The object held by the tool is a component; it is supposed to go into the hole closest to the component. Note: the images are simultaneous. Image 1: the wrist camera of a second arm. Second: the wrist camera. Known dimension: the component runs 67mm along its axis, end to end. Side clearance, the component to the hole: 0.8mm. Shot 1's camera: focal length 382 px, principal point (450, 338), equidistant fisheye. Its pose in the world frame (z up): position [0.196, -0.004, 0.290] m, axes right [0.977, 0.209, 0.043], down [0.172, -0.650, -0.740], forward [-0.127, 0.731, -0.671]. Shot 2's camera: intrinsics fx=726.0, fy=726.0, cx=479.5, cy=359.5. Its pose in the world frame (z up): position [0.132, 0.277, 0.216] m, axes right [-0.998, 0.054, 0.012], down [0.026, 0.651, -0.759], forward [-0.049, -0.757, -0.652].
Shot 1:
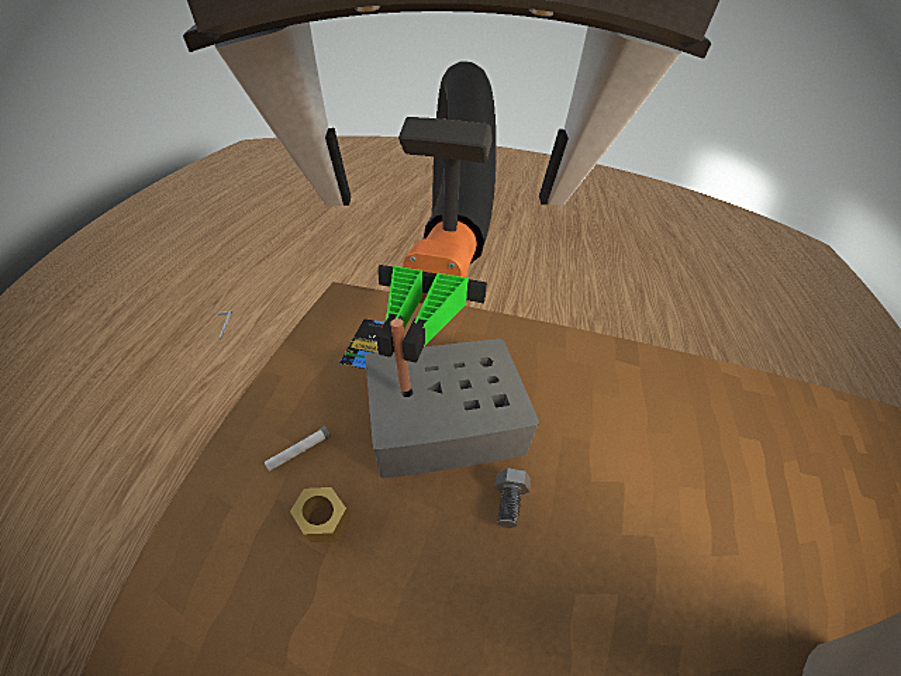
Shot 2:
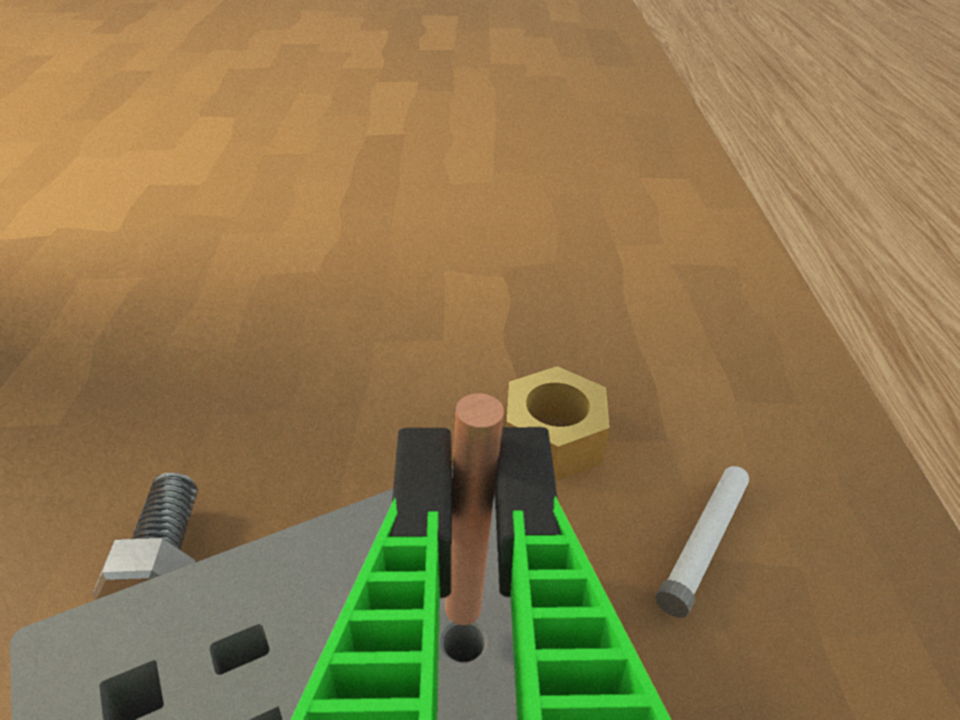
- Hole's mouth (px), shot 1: (406, 391)
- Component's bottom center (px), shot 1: (405, 387)
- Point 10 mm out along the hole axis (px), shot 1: (406, 383)
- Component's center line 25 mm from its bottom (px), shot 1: (402, 365)
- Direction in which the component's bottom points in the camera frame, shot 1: [0.00, 0.75, 0.66]
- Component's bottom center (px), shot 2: (463, 608)
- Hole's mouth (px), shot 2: (463, 641)
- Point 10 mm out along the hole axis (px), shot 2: (463, 619)
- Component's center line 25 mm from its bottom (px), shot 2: (468, 547)
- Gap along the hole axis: 0.9 cm
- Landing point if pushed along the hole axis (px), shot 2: (463, 628)
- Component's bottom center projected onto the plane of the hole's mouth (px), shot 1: (405, 394)
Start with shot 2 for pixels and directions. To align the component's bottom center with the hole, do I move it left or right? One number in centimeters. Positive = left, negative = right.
0.0
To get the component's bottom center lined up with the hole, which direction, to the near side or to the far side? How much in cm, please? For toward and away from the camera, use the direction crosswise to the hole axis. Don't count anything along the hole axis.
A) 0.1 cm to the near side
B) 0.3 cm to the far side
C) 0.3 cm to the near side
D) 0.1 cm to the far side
C
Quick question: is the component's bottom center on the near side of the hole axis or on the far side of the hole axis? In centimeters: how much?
0.3 cm to the far side
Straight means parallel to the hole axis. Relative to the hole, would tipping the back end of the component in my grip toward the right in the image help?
No
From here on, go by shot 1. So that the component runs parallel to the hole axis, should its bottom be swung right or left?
Left
